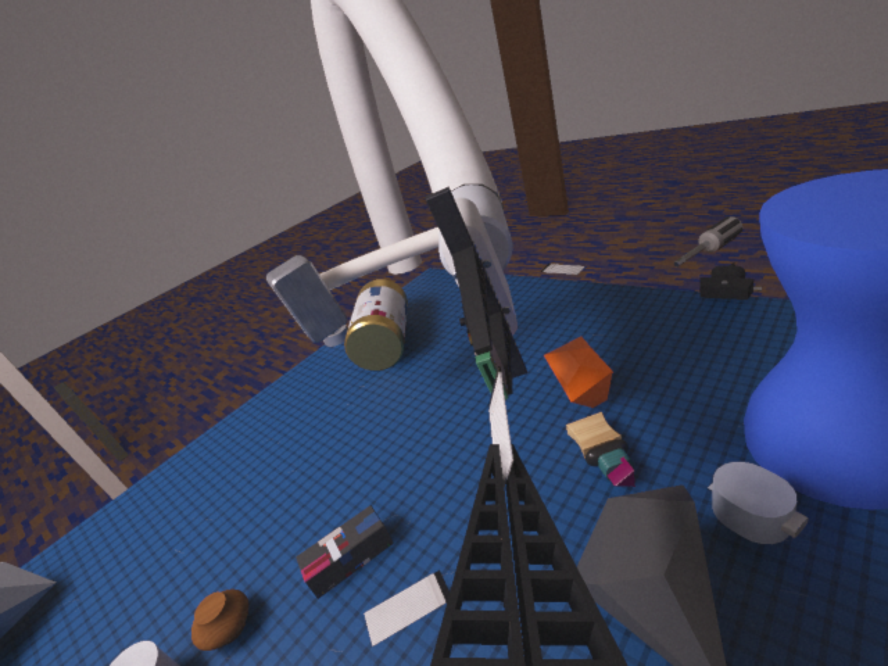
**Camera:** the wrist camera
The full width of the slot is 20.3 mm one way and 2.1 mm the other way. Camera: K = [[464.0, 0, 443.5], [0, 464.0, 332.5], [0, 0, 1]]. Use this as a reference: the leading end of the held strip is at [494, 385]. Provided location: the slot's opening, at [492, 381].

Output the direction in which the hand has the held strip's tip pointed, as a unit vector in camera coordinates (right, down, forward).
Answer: [0.02, -0.53, 0.85]
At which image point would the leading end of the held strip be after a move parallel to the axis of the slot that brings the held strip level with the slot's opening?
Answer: [490, 354]
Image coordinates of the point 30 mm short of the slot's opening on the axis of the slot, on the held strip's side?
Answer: [498, 428]
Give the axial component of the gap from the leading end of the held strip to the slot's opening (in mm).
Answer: 21.5 mm
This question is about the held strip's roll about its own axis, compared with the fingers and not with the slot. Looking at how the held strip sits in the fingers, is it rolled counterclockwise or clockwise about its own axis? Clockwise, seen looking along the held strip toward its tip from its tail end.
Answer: clockwise
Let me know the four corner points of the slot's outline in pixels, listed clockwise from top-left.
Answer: [482, 365], [487, 363], [502, 396], [498, 398]
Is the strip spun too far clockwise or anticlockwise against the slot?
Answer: clockwise
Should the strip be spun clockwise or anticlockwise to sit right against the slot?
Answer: anticlockwise
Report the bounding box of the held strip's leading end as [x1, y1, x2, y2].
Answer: [488, 366, 500, 404]
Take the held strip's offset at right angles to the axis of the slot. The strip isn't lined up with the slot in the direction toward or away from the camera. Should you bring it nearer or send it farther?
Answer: Farther
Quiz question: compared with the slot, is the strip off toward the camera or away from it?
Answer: Toward it
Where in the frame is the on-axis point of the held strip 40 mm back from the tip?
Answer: [503, 463]
